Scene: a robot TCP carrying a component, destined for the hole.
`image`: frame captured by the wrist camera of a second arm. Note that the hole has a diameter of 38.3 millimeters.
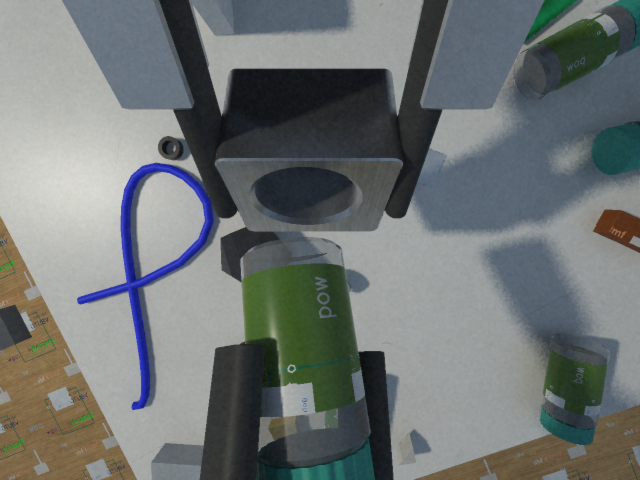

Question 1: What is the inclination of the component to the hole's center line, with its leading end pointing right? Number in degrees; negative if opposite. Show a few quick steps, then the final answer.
Leading end at (291, 251)
50 mm back along its center line: (309, 412)
If it were straight, that would be at (285, 417)
The difference has a component of 23.5 px right
At about 3.47 px/mm, that's 23.5 / 3.47 = 6.8 mm
Its back end leans asin(6.8 / 50) = 8° that way, so its leading end points left
=> -8
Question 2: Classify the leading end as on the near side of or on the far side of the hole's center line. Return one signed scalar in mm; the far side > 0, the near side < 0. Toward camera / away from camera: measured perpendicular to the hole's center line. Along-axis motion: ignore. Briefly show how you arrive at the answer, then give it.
Leading end at (291, 251), hole at (306, 200)
Gap along the axis ≈ 21.5 mm
Pushed straight in, it lands at (293, 196)
Its miss has a component of 3.4 px to the near side
Scale that way ≈ 1.37 px/mm
Offset = 3.4 / 1.37 = 2.5 mm
=> -2.5
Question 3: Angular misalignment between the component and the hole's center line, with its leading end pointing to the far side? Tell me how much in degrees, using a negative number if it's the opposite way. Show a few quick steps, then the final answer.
If it were straight, the component would be seen about 69° from end-on
It's seen about 74° from end-on
Its back end leans 74 - 69 = 5° to the far side, so its leading end points to the near side
=> -5
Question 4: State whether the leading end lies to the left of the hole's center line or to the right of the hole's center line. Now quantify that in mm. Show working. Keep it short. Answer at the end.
Leading end at (291, 251), hole at (306, 200)
Gap along the axis ≈ 21.5 mm
Pushed straight in, it lands at (293, 196)
Its miss has a component of 12.6 px left
Scale that way ≈ 2.69 px/mm
Offset = 12.6 / 2.69 = 4.7 mm
=> left, 4.7 mm
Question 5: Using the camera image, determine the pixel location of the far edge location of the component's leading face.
(291, 262)
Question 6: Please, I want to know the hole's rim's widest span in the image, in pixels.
103 px
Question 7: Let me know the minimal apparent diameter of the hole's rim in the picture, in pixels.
52 px
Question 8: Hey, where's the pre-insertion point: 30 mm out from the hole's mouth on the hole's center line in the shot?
(304, 277)
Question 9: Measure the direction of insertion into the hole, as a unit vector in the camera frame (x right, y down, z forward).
[0.00, -0.92, 0.38]
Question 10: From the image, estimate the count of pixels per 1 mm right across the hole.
2.7
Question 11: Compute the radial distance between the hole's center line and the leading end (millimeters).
5.3 mm
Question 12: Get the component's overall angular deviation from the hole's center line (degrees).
9°
